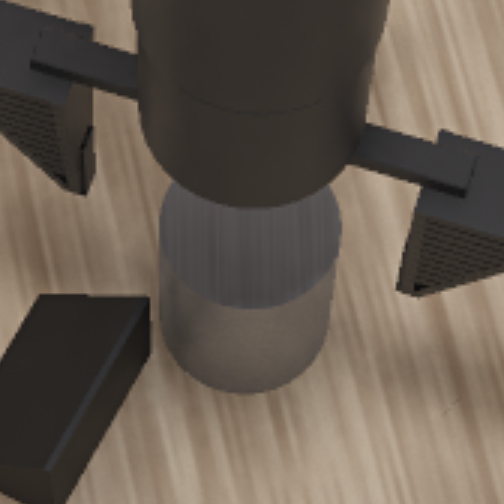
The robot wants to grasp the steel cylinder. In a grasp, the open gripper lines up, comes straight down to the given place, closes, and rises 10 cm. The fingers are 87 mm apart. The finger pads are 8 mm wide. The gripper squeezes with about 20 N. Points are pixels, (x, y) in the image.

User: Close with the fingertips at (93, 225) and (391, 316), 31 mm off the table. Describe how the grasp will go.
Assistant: It's held firmly, and lifts cleanly.
